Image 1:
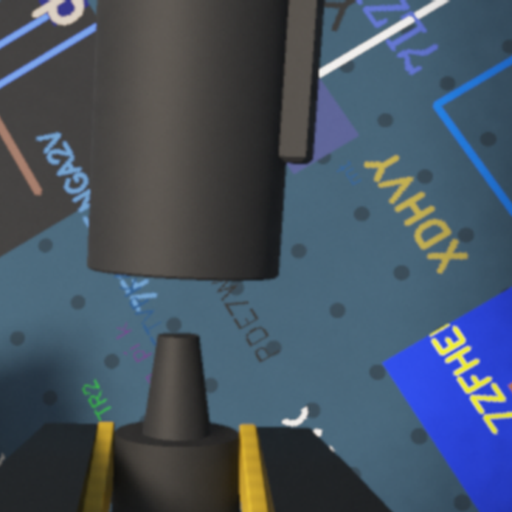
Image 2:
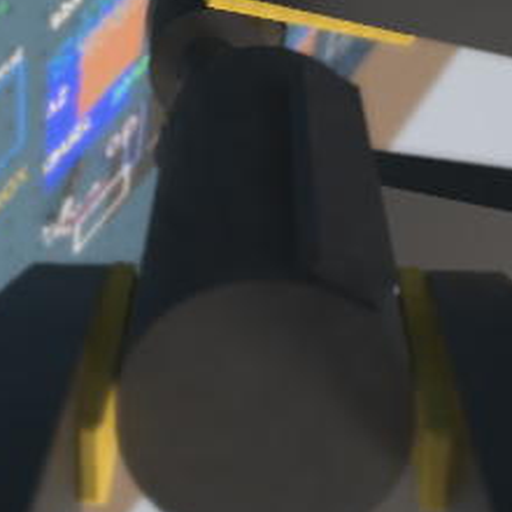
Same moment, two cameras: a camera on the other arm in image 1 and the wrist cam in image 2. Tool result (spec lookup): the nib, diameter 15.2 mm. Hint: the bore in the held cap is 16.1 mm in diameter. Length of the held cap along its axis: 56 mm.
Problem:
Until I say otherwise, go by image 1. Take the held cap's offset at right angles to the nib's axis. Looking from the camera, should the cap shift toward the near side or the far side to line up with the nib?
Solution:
Far side
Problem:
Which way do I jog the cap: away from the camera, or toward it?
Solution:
away
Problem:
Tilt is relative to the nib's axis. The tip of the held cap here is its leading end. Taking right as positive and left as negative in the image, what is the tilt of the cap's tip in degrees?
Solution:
-2°
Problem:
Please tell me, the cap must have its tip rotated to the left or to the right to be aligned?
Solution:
To the right.
